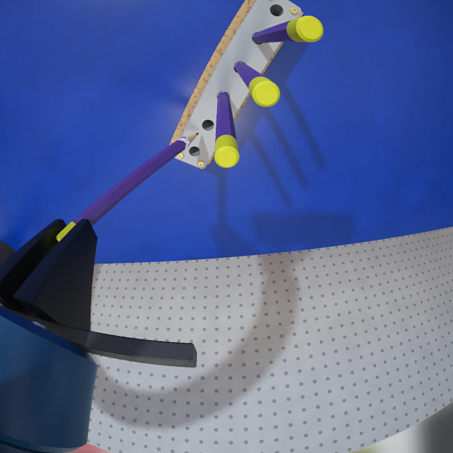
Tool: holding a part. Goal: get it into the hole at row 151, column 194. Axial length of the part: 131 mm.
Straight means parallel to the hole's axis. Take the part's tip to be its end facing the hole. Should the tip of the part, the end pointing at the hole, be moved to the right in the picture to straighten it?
No
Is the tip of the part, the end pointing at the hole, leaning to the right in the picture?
Yes
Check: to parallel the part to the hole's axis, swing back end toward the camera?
yes
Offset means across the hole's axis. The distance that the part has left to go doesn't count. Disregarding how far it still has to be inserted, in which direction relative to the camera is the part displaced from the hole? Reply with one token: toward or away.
toward
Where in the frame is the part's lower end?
(198, 133)
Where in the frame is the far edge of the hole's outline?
(193, 156)
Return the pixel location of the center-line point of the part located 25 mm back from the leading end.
(180, 145)
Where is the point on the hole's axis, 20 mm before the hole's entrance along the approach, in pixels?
(192, 162)
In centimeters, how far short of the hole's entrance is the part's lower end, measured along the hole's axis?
0.46 cm
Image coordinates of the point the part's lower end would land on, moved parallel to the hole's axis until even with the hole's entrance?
(198, 131)
